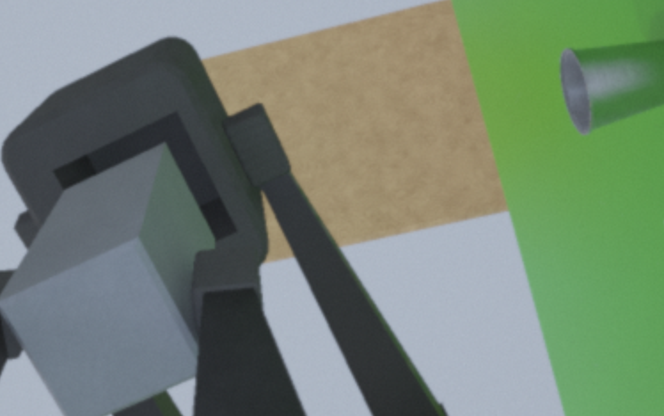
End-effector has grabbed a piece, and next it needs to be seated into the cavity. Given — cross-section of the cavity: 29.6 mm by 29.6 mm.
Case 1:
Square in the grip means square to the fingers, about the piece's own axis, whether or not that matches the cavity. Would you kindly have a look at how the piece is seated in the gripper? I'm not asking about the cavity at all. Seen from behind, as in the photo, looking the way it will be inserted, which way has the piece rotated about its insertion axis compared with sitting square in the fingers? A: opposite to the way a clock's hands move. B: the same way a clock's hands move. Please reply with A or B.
A

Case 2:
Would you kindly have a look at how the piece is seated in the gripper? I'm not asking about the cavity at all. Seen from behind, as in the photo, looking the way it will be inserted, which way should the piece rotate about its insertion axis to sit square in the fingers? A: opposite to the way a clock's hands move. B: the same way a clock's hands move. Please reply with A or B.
B

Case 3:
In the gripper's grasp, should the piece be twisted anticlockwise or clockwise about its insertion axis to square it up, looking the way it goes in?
Clockwise
